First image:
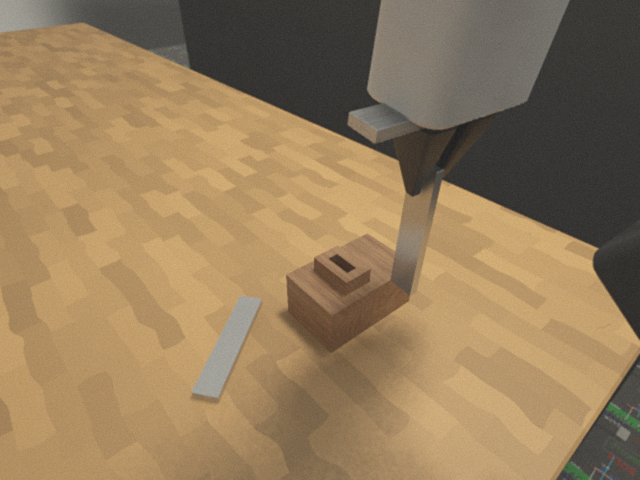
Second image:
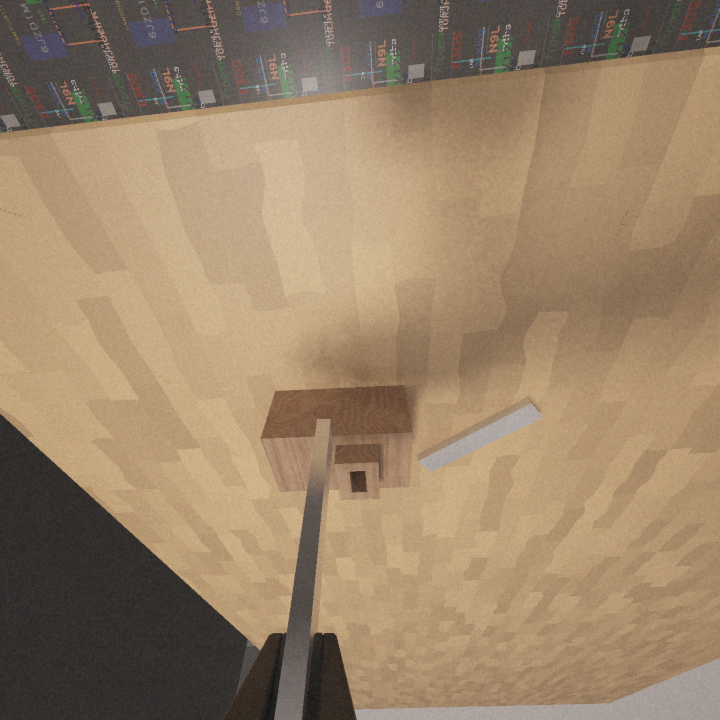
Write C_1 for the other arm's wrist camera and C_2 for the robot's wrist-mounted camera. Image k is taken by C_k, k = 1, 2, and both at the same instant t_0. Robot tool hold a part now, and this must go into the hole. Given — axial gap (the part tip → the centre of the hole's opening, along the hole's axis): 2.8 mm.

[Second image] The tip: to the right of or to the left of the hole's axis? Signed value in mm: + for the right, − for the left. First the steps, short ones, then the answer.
Tip at (325, 432), hole at (358, 482)
Gap along the axis ≈ 2.8 mm
Pushed straight in, it lands at (325, 427)
Its miss has a component of 34.8 px to the left
Scale that way ≈ 2.15 px/mm
Offset = 34.8 / 2.15 = 16.2 mm
Answer: -16.2
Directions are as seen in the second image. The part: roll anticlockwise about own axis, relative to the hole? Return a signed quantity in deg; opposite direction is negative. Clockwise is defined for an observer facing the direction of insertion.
-3
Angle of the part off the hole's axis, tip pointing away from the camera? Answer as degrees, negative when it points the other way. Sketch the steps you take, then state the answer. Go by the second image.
Tip at (325, 432)
50 mm back along its center line: (310, 563)
If it were straight, that would be at (311, 566)
The difference has a component of 2.5 px nearer to the camera
At about 1.44 px/mm, that's 2.5 / 1.44 = 1.7 mm
Its tail end leans asin(1.7 / 50) = 2° that way, so its tip points further from the camera
Answer: 2
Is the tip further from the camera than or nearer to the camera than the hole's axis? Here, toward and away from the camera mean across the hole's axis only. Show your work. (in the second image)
The second image: tip at (325, 432), hole at (358, 482)
The first image: tip at (403, 286), hole at (341, 263)
Let g be the gap along the axis, d the offset away from the second image's camera, and s the offset to the right in the second image
s ≈ -16.2 mm
In the second image it looks -19.5 mm out along the axis: 0.85 g + 0.53 d + 0.03 s = -19.5
In the first image it looks 37.0 mm across the axis (right is positive): -0.6 d - 0.8 s = 37.0
Solving: g = 2.6 mm, d = -40.1 mm
Answer: nearer
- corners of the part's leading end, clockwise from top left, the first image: (390, 280), (396, 276), (416, 292), (409, 296)
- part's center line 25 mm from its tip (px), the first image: (409, 254)
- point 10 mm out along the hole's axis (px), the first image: (342, 250)
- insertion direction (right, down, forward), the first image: [0.00, 0.80, 0.60]
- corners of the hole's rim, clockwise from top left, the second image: (349, 471), (365, 471), (366, 492), (352, 492)
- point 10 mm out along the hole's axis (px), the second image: (358, 501)
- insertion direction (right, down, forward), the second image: [-0.01, -0.60, 0.80]
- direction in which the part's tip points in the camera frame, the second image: [-0.01, -0.57, 0.82]
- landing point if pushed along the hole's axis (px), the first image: (402, 289)
